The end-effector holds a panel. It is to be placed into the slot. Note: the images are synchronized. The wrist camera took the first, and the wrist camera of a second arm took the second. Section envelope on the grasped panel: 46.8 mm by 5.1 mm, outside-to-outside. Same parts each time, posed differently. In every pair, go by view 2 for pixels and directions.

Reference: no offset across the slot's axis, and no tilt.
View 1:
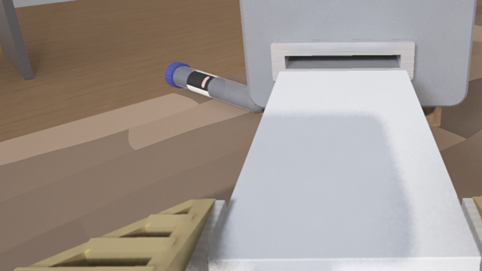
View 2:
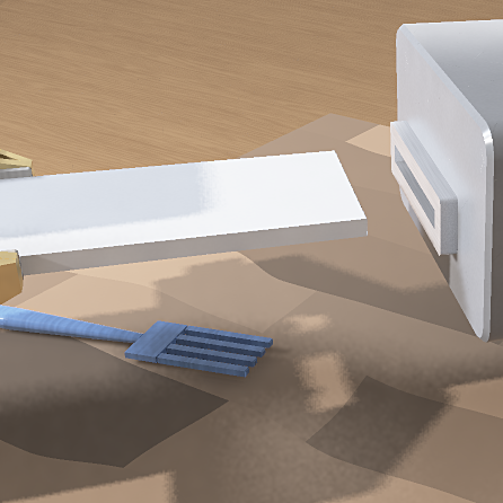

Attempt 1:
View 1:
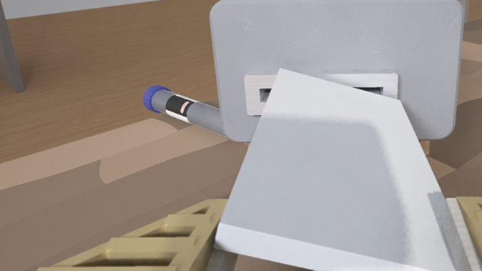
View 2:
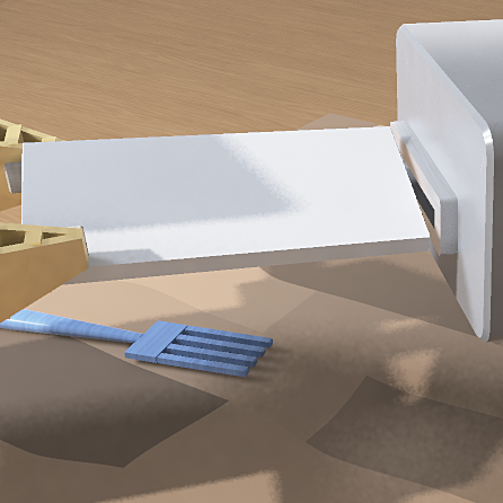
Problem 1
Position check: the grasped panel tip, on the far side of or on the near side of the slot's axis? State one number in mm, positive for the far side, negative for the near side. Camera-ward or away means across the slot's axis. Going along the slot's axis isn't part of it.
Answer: -7.3

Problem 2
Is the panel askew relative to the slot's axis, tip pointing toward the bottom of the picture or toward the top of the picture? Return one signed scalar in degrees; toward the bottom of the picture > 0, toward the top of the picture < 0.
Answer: 1.8

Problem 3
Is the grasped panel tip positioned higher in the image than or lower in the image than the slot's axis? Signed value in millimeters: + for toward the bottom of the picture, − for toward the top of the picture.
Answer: 0.3

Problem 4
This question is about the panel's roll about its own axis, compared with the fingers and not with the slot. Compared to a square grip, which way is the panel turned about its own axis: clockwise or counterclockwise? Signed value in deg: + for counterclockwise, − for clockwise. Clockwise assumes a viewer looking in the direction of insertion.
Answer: -16.8

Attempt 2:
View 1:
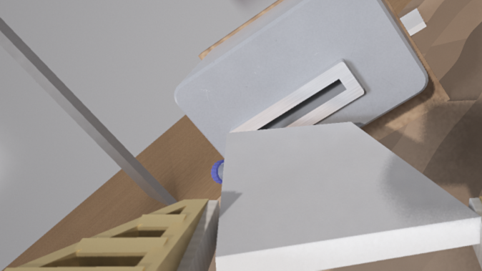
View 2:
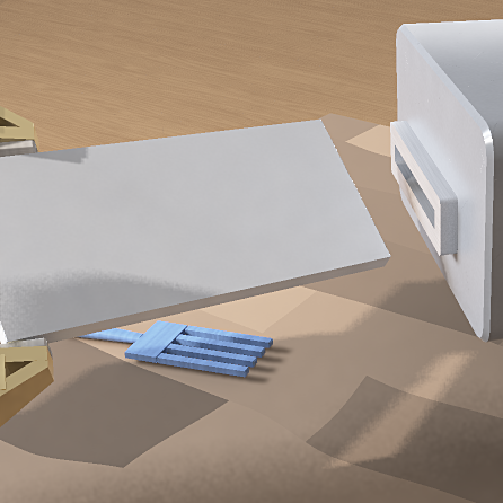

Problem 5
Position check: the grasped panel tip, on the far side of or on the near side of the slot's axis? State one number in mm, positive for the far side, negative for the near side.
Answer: 0.1

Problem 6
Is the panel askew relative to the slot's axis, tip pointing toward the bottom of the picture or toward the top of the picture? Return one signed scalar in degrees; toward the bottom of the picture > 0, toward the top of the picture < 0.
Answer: -3.6

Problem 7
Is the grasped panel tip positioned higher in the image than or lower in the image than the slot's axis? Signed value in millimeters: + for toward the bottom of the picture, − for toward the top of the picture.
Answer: 0.2

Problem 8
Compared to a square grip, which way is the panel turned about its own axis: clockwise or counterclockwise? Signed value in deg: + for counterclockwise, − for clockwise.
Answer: 1.9

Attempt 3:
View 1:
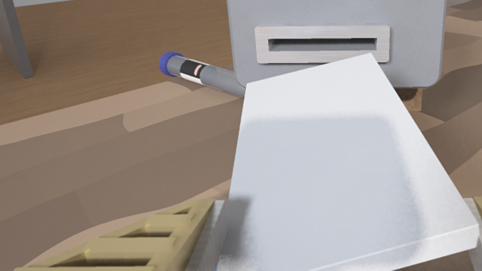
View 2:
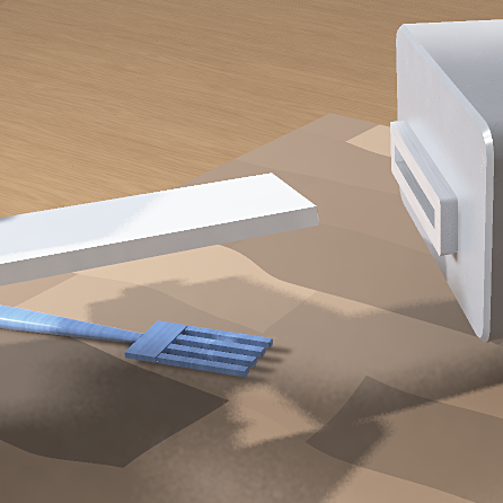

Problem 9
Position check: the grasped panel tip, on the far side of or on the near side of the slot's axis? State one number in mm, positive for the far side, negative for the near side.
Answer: 3.5

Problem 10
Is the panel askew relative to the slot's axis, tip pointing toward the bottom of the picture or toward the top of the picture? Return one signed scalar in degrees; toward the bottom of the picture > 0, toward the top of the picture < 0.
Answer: -4.3

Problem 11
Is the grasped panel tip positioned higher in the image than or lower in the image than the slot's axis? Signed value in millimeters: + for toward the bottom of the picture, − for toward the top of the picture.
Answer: 0.3

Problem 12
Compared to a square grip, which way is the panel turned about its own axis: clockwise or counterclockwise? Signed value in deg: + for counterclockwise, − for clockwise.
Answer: 11.4
